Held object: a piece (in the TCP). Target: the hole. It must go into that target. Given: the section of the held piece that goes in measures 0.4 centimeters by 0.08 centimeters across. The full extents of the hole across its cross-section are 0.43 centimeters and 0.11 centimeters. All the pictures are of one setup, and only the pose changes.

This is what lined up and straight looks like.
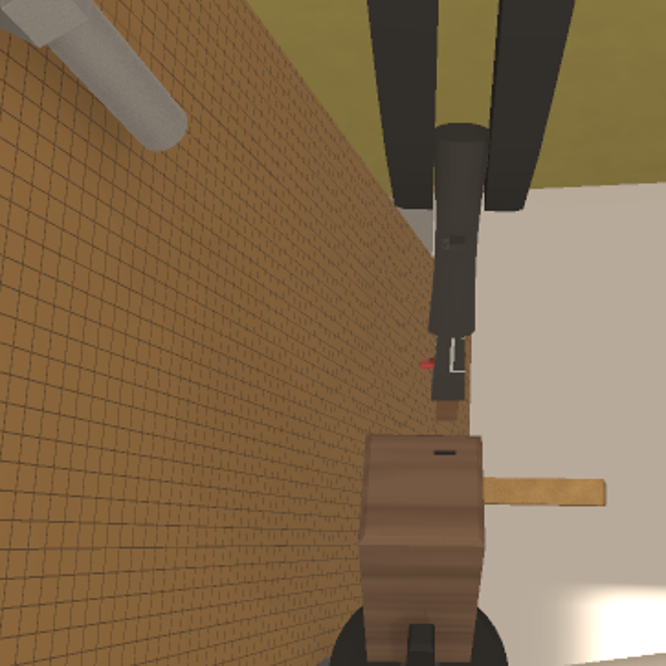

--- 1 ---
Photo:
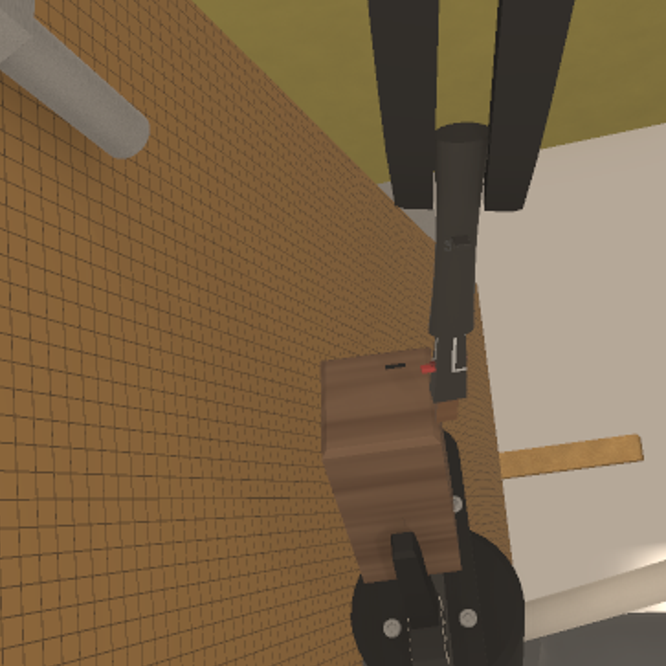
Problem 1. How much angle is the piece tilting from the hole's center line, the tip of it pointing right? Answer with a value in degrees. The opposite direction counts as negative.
-7
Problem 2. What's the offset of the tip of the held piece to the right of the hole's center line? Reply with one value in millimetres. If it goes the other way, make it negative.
+8.0
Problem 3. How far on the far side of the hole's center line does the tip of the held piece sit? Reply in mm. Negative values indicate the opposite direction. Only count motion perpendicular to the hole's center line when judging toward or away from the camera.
-20.2

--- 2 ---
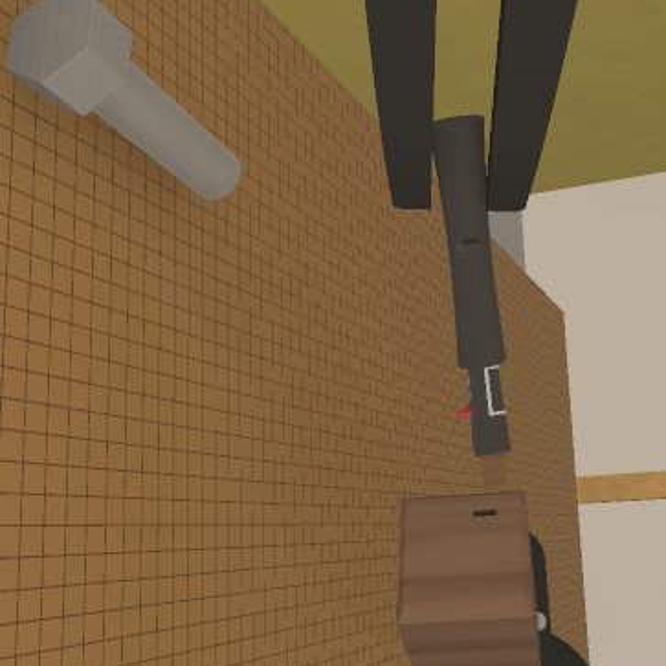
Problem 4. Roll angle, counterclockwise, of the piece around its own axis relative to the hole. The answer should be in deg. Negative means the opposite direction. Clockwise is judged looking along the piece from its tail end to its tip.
+10
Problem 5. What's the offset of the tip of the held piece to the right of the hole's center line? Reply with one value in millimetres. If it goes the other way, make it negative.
+2.7
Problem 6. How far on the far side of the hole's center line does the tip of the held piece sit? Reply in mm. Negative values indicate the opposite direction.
-0.5

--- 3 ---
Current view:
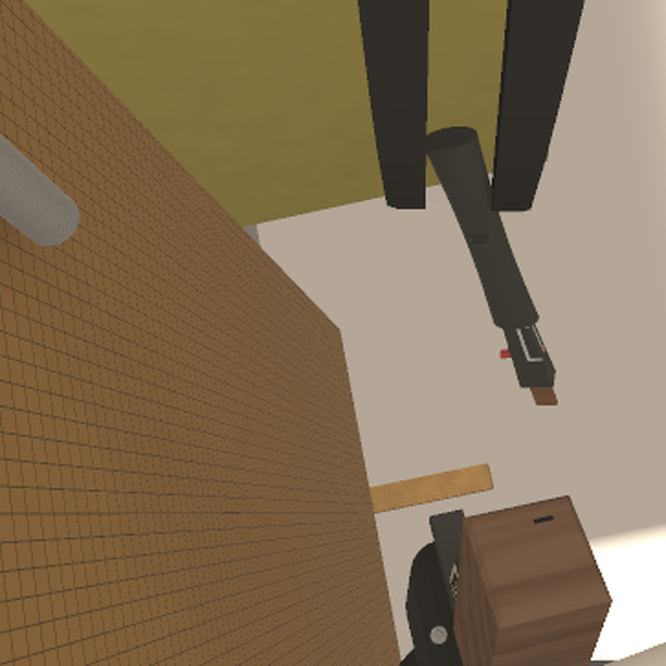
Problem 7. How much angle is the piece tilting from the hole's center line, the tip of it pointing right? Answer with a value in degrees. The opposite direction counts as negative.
+18
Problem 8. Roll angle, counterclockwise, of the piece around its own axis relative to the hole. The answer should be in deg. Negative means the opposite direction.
-26
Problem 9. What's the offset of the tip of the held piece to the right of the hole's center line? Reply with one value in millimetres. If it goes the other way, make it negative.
-3.7
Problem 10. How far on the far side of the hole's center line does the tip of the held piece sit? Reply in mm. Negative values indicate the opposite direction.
+7.1
